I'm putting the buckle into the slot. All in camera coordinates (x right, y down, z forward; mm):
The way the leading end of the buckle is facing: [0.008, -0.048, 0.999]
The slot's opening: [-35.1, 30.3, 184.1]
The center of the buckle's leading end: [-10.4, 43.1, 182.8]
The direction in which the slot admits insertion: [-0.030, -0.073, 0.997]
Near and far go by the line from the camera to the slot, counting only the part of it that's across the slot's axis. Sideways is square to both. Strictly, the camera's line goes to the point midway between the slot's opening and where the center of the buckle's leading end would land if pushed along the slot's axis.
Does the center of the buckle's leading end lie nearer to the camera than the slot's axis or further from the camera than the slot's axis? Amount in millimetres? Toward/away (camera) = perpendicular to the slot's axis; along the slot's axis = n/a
4.0 mm further
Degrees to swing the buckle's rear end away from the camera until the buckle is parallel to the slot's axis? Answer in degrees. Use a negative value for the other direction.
1
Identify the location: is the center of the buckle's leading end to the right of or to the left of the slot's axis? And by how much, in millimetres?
27.5 mm right
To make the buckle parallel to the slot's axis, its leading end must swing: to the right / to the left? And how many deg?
3° left
